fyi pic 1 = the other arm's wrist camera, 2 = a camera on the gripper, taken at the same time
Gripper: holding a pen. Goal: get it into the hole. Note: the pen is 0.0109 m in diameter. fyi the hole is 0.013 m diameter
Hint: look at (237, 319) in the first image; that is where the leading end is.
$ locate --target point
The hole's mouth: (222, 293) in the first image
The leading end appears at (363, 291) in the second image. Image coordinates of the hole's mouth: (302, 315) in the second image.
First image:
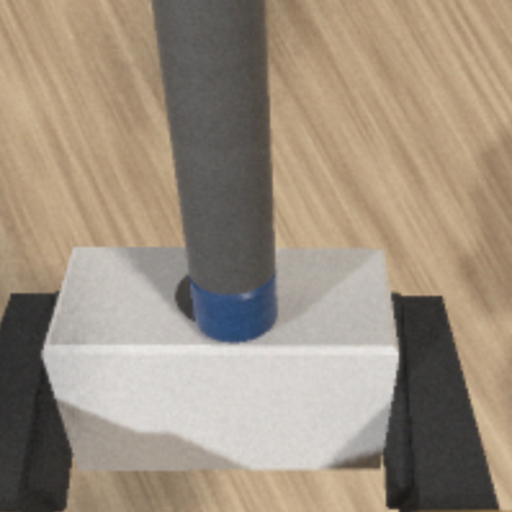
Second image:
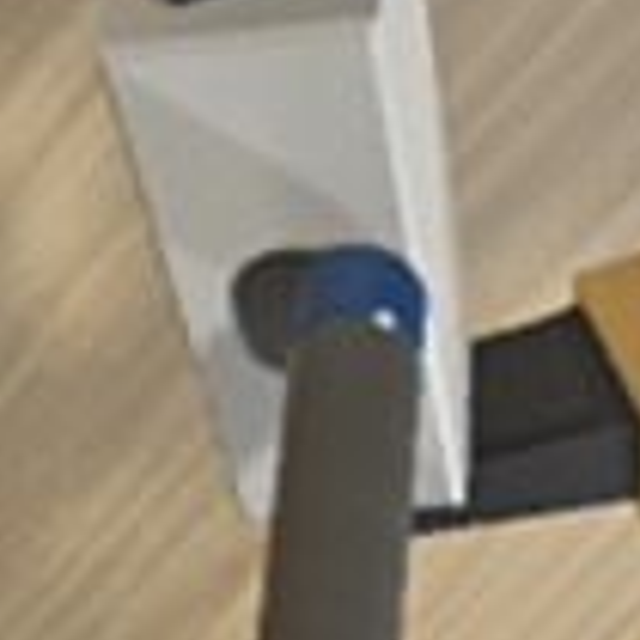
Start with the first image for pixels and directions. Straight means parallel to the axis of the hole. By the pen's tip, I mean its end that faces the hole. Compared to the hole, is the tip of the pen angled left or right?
Right.

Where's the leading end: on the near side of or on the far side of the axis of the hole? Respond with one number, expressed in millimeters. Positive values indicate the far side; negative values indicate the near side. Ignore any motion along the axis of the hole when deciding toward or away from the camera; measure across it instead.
-5.9

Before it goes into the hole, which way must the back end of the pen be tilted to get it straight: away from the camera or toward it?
The back end must be tilted 2° toward the camera.
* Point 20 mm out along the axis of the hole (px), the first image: (214, 171)
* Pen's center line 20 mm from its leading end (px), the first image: (225, 193)
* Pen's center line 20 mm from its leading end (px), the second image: (345, 474)
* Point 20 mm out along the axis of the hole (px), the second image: (285, 490)
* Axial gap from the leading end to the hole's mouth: 0.6 mm
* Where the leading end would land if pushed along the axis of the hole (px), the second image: (364, 285)
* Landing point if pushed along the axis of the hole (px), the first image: (237, 322)
